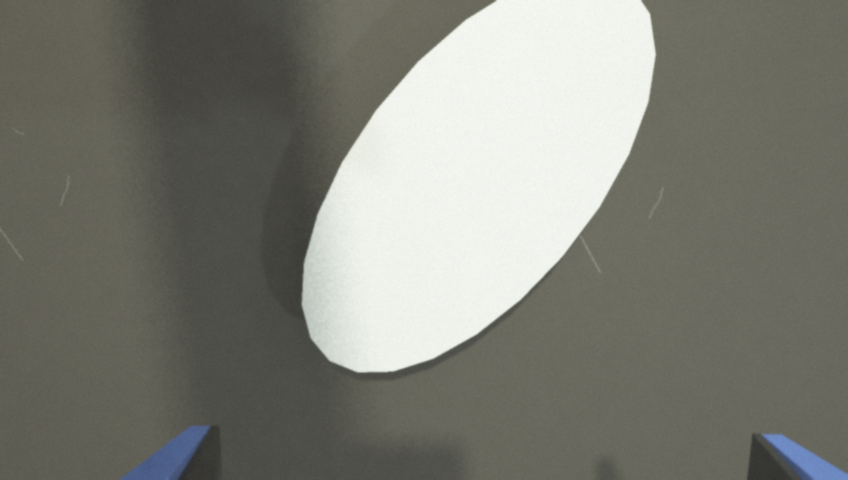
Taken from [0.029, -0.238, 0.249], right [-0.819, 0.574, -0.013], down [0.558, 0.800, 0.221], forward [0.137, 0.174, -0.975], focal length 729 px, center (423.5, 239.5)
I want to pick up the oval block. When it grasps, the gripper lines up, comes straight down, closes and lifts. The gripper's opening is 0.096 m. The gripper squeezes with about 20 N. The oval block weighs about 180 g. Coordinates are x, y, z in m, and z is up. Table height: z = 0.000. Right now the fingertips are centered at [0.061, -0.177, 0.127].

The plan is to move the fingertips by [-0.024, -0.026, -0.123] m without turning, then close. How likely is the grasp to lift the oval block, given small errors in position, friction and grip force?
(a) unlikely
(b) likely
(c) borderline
c

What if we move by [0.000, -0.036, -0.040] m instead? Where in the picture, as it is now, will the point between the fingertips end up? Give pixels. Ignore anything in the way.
[384, 250]
